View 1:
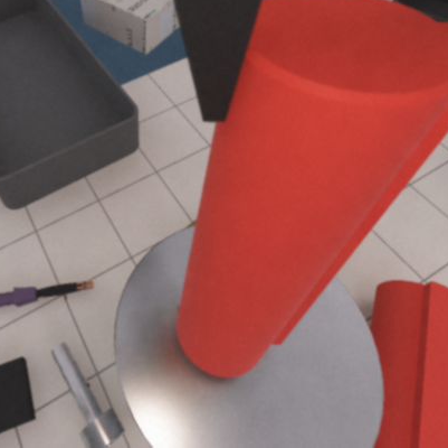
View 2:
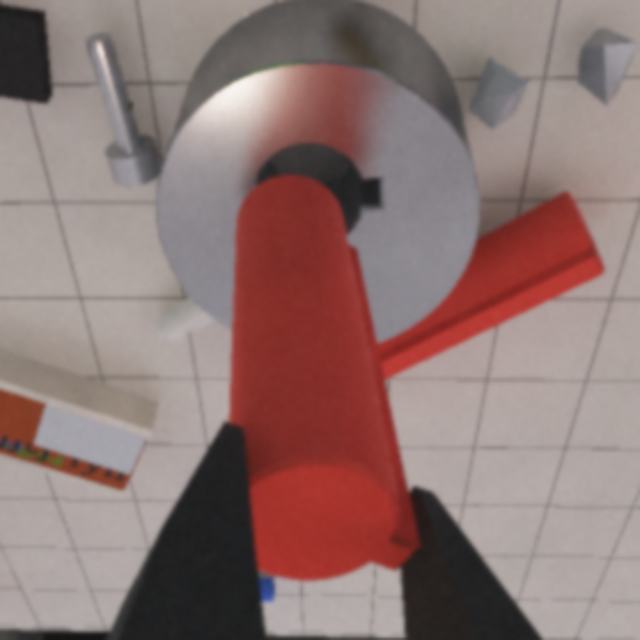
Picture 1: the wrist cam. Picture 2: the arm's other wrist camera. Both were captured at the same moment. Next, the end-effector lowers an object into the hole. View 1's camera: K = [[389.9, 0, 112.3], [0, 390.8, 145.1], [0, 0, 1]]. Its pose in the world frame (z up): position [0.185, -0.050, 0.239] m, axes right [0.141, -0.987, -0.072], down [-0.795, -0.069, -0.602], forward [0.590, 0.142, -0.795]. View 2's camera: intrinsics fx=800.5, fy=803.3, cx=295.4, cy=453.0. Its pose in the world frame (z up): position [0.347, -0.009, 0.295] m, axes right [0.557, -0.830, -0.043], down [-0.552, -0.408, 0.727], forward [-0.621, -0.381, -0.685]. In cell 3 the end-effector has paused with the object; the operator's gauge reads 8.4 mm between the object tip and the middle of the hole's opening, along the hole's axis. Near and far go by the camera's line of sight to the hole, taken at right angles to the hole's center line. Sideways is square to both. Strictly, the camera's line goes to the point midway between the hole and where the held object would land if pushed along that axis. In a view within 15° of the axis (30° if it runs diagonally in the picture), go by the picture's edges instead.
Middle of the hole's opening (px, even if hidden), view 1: (220, 315)
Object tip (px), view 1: (219, 330)
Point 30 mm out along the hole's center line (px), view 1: (232, 295)
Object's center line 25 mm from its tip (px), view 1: (229, 305)
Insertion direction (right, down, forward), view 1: [0.07, 0.60, 0.79]
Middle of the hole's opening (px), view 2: (309, 197)
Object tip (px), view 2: (289, 226)
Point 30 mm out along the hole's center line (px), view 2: (305, 249)
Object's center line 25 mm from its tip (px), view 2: (292, 263)
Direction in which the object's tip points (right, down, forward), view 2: [-0.04, -0.65, 0.76]
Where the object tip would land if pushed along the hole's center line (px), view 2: (291, 213)
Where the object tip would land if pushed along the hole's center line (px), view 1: (216, 334)
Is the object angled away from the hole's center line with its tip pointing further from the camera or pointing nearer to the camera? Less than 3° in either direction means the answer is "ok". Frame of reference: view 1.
Nearer
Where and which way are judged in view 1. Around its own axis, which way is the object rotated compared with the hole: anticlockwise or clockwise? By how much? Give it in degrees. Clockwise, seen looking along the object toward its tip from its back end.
35° clockwise
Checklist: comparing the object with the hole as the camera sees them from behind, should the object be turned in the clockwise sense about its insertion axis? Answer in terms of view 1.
No
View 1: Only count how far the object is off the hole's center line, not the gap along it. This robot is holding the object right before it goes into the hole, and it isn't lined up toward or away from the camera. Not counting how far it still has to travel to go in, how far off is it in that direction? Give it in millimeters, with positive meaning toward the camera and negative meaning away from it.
+8 mm
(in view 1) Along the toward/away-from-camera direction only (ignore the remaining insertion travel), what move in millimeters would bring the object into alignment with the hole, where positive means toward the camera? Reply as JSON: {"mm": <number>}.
{"mm": -8}
